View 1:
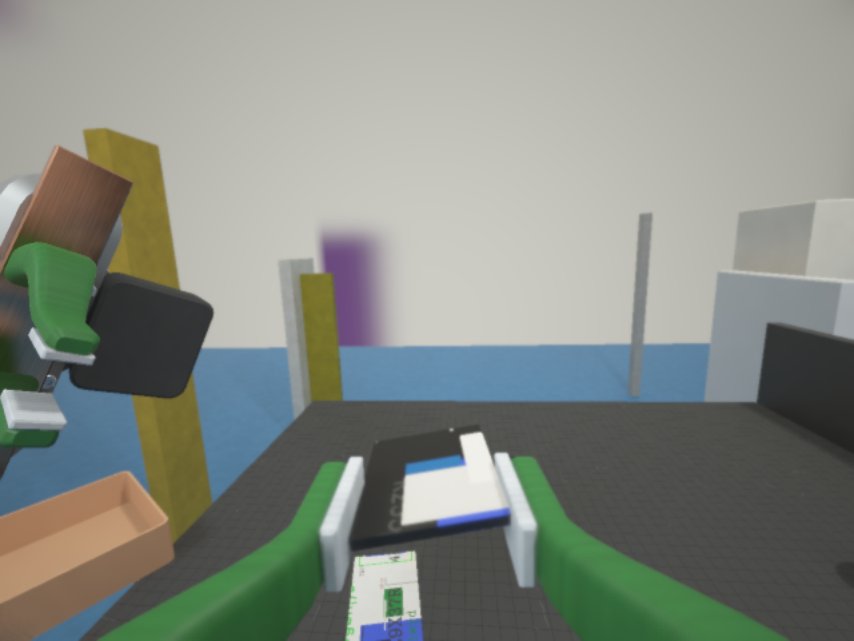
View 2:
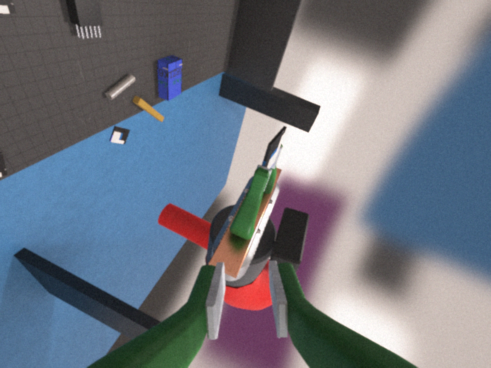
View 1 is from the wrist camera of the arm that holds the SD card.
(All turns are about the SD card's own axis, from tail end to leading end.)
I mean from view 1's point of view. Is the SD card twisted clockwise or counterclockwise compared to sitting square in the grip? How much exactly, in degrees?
8 degrees counterclockwise

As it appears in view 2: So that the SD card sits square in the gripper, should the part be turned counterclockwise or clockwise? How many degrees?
8 degrees counterclockwise

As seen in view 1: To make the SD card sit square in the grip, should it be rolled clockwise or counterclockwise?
Clockwise
